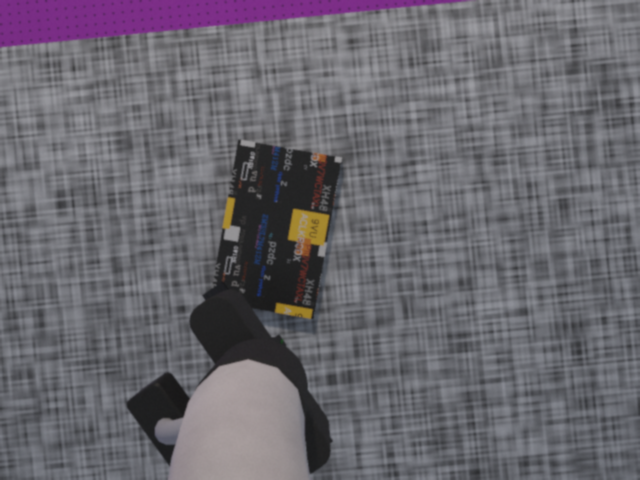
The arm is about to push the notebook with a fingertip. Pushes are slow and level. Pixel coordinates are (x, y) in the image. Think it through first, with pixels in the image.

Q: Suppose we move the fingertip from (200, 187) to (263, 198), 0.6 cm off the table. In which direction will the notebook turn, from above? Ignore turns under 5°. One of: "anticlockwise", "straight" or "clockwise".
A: Center of mass: (276, 229)
Looking along the push, its line passes 2.4 cm left of the center of mass.
Pushing on the left turns it clockwise.
Answer: clockwise
